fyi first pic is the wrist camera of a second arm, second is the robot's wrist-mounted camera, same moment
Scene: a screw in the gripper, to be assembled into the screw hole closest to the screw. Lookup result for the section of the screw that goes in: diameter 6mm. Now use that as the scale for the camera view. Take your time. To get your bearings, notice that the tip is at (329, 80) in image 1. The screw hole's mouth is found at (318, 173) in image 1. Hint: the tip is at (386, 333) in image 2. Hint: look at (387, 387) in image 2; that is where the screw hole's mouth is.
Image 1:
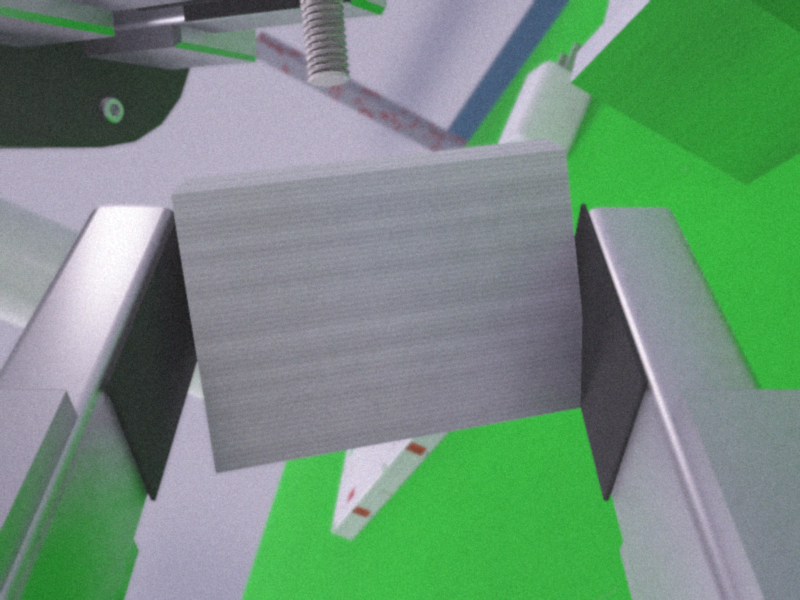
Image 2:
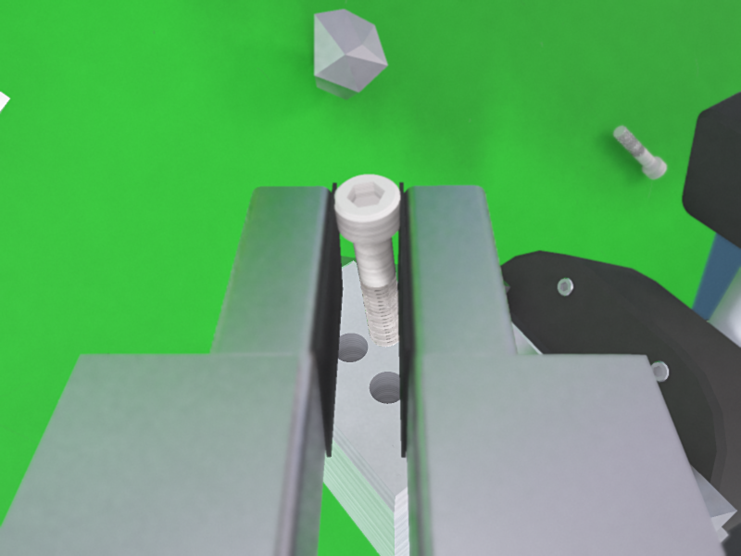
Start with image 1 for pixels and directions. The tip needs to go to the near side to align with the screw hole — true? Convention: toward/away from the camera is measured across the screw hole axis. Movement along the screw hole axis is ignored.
No
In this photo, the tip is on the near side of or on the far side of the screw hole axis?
Near side
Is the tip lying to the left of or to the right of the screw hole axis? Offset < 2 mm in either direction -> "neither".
Right
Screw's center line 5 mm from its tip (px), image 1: (325, 43)
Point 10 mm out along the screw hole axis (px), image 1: (308, 101)
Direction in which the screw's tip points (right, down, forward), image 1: [0.10, 0.99, 0.04]
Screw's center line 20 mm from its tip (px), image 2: (375, 258)
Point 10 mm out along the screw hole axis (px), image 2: (386, 357)
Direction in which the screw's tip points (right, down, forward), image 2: [0.10, 0.64, 0.77]
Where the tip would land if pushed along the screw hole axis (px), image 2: (386, 370)
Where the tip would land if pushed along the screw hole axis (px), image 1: (341, 169)
